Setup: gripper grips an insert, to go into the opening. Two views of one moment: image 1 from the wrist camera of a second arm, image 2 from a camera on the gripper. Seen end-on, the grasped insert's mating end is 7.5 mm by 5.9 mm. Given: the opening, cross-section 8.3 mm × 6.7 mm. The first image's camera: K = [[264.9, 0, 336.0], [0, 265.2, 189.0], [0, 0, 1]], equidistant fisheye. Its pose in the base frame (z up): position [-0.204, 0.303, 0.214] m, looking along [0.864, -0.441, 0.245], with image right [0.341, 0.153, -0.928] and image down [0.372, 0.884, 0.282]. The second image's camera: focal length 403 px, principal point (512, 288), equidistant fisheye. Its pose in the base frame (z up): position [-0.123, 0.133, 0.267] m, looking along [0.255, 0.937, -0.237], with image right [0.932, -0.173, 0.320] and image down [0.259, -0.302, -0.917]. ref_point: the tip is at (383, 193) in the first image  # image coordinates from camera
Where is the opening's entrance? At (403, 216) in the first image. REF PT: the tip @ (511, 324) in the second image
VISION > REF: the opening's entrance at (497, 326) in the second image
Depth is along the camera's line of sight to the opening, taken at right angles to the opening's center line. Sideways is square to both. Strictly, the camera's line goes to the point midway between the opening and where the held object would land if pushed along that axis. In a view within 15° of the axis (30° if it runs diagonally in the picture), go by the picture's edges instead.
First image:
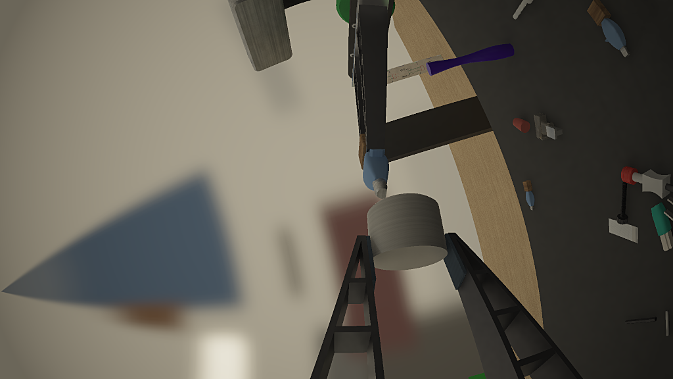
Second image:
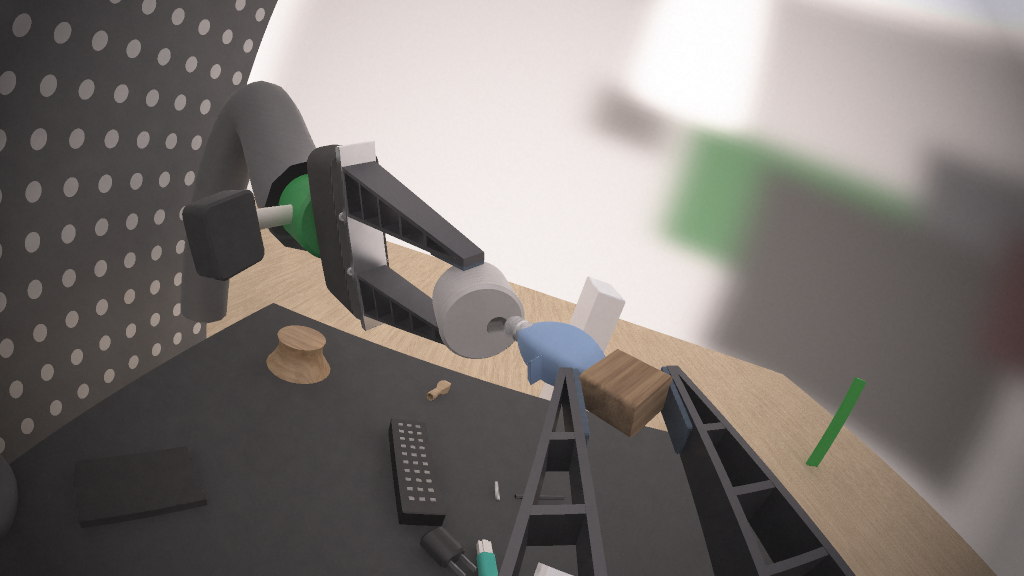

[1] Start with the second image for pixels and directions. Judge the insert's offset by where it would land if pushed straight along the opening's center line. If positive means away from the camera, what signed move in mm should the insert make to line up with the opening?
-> +7.3 mm

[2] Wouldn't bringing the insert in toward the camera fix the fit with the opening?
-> No

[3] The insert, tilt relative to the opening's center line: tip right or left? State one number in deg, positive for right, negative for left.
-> -22

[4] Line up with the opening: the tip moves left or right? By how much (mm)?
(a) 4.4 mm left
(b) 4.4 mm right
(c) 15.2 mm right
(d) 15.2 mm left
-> a

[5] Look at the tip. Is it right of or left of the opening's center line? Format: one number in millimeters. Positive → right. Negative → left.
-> 4.4
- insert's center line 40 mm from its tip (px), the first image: (370, 156)
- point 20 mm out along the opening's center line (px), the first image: (398, 180)
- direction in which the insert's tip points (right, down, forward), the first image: [0.04, 0.56, -0.83]
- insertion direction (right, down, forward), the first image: [0.00, 0.84, -0.54]
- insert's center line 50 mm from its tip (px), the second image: (635, 397)
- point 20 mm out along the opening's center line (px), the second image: (513, 358)
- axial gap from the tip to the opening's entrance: 13.0 mm
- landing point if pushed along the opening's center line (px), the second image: (501, 306)
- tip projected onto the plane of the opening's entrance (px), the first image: (385, 217)

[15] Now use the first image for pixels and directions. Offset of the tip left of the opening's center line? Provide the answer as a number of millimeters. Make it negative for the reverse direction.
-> 8.5

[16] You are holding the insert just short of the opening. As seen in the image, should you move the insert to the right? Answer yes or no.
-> Yes
